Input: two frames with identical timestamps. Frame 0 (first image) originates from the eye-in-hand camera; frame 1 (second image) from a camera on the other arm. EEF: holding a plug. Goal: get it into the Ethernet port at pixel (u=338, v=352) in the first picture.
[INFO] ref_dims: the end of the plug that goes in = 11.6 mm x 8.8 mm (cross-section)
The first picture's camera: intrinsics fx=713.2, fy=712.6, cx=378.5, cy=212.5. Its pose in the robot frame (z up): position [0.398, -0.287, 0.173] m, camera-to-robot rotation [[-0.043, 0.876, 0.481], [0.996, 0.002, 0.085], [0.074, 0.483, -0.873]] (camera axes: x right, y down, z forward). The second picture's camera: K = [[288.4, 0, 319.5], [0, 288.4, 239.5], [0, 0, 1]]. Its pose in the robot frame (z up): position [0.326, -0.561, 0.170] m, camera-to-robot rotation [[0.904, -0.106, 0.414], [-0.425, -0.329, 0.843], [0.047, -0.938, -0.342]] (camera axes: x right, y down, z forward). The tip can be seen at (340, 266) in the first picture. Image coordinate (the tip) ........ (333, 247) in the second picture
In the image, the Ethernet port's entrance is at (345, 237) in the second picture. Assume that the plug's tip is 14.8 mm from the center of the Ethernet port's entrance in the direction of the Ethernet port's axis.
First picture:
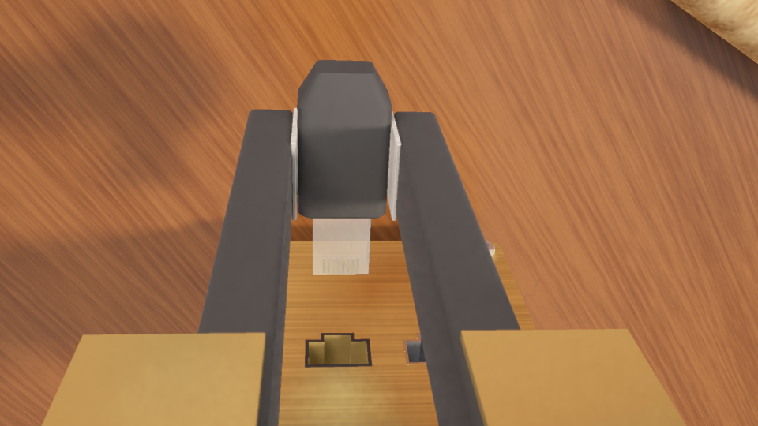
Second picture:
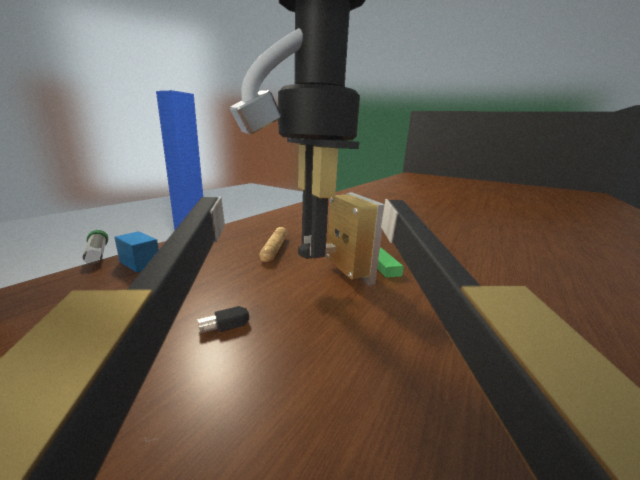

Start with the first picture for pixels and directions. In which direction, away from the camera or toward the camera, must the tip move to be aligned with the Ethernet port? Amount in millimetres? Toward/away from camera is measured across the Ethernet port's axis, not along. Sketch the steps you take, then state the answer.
The first picture: tip at (340, 266), Ethernet port at (338, 352)
The second picture: tip at (333, 247), Ethernet port at (345, 237)
Let g be the gap along the axis, d the offset away from the first picture's camera, and s the offset to the right in the first picture
s ≈ 0.1 mm
In the first picture it looks 18.2 mm out along the axis: 0.77 g + 0.64 d = 18.2
In the second picture it looks 9.6 mm across the axis (down is positive): 0.91 d - 0.41 s = 9.6
Solving: g = 14.8 mm, d = 10.6 mm
Final answer: Toward, 10.6 mm
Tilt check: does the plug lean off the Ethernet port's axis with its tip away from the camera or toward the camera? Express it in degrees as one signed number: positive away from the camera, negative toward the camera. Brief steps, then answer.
Tip at (340, 266)
30 mm back along its center line: (343, 135)
If it were straight, that would be at (342, 135)
The difference has a component of 0.1 px away from the camera
At about 2.01 px/mm, that's 0.1 / 2.01 = 0.0 mm
Its tail end leans asin(0.0 / 30) = 0° that way
Final answer: 0
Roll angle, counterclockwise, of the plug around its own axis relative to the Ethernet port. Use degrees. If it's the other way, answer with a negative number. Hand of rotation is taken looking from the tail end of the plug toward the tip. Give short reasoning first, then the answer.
Across its tip, its midline runs from (312, 266) to (367, 265)
Matched to the Ethernet port, that would run from (312, 266) to (367, 265)
So it's rolled about 0°
Final answer: 0
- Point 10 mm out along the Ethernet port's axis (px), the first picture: (338, 314)
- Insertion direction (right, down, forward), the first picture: [-0.04, 0.88, 0.48]
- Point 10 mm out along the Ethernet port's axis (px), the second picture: (338, 238)
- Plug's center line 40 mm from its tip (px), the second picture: (302, 251)
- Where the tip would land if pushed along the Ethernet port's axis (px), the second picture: (344, 246)
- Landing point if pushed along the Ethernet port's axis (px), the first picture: (339, 321)
